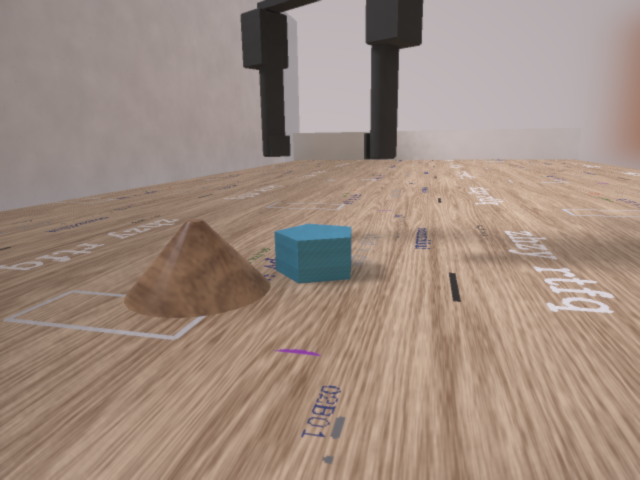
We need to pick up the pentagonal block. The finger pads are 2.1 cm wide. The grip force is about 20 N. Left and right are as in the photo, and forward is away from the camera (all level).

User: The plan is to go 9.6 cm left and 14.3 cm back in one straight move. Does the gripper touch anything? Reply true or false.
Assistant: false
